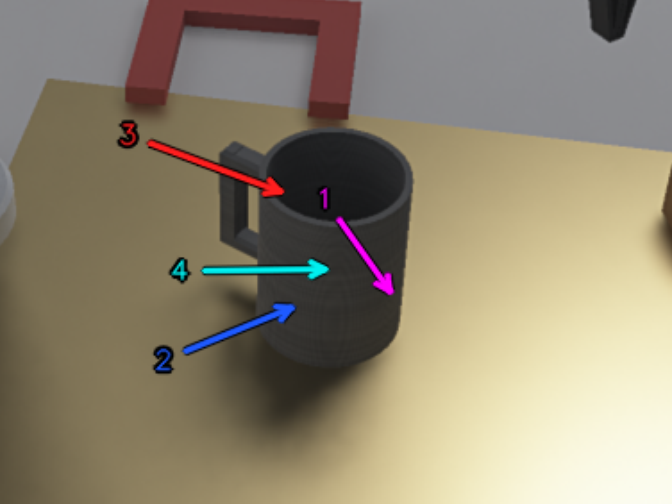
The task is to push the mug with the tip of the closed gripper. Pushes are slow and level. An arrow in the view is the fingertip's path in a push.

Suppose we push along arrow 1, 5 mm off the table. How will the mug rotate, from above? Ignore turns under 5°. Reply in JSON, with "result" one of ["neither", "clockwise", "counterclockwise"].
{"result": "clockwise"}
